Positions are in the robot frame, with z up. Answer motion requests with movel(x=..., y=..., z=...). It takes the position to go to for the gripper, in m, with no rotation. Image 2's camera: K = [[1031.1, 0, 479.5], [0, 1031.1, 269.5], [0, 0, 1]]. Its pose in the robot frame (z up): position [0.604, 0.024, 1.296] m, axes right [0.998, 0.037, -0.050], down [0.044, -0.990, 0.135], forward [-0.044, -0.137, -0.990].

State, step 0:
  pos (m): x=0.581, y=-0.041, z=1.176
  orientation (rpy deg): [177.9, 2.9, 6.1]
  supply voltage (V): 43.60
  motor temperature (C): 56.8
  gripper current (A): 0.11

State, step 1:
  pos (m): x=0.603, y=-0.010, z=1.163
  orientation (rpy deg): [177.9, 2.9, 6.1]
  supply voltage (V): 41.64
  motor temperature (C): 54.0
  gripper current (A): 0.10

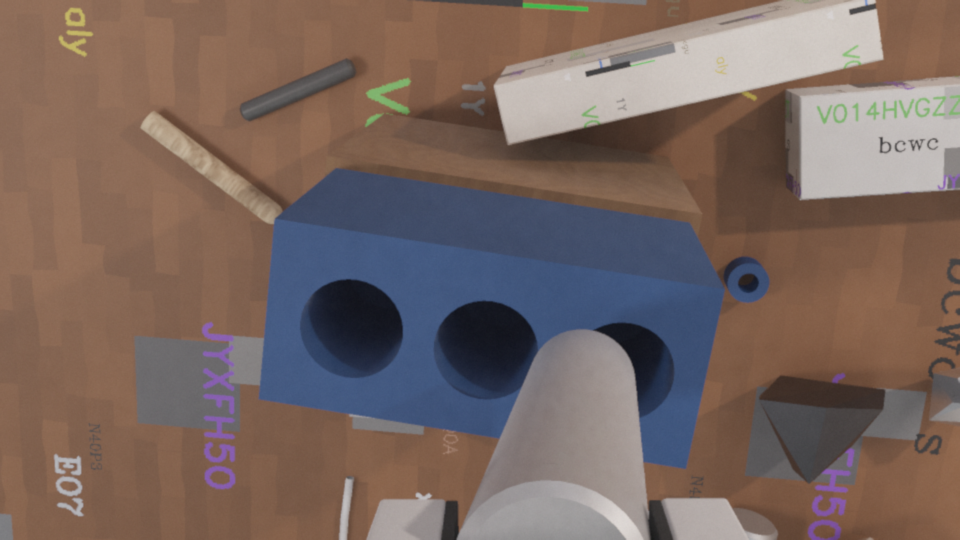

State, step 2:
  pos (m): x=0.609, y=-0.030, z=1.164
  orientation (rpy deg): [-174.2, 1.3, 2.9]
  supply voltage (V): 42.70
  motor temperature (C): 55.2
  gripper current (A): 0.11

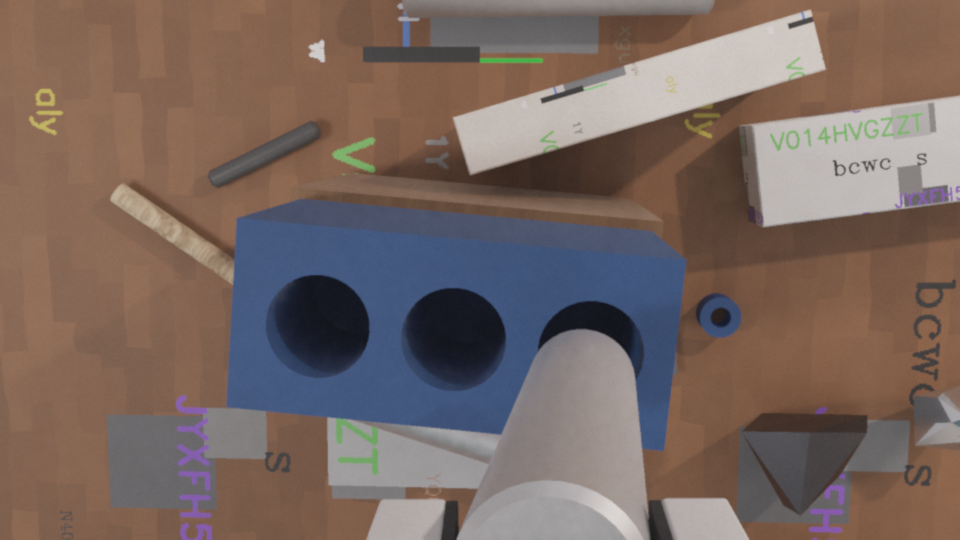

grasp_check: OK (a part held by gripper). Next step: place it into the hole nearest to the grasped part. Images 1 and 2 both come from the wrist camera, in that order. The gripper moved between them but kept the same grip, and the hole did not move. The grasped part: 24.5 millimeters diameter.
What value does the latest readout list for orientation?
[-174.2, 1.3, 2.9]
